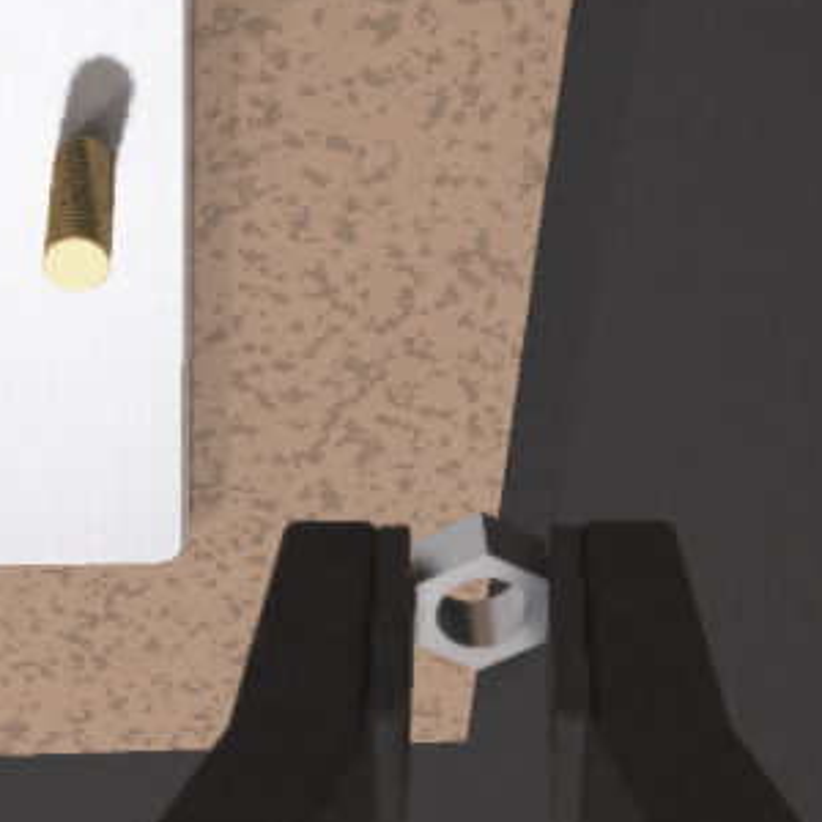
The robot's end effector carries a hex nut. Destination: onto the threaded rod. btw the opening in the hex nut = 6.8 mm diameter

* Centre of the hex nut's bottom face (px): [476, 566]
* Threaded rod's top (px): [76, 265]
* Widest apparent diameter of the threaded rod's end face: 69 px
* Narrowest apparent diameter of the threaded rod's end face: 54 px
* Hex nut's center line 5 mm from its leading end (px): [482, 612]
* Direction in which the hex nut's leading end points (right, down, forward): [-0.09, -0.57, 0.81]
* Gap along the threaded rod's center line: 37 mm
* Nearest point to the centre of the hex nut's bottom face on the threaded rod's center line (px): [52, 562]
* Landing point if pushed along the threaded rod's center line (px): [425, 279]
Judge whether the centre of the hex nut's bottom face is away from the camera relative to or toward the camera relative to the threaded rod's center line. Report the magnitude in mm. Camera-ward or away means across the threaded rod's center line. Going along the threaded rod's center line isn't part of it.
Away, 3 mm
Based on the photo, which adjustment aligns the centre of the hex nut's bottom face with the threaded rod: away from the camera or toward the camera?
Toward
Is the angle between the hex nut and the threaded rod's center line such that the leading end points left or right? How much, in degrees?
Right, 2°
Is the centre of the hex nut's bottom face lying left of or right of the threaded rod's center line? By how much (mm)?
Right, 30 mm
